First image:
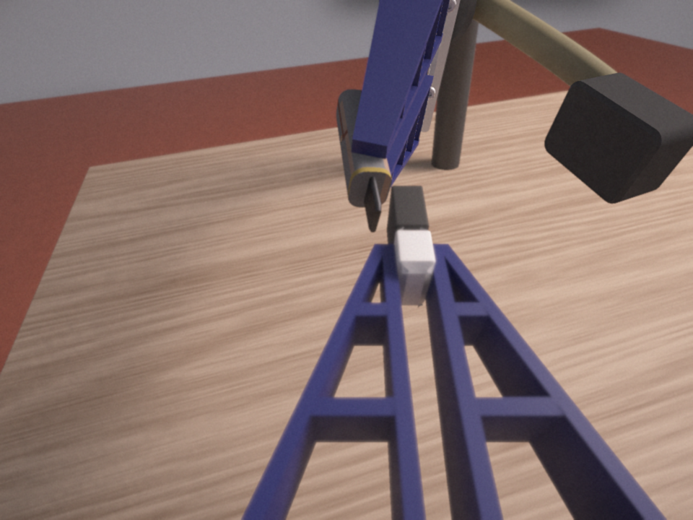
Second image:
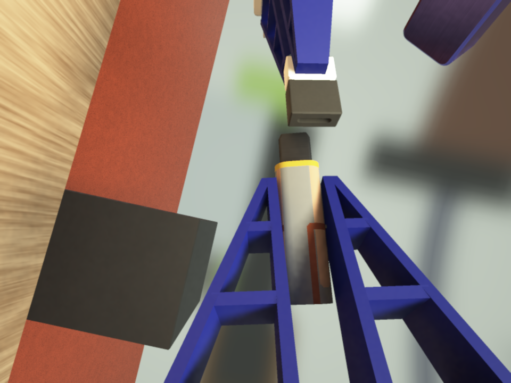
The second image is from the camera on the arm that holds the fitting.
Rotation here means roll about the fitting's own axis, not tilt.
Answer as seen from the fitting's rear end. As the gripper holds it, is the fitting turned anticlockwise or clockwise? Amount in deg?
6 deg anticlockwise
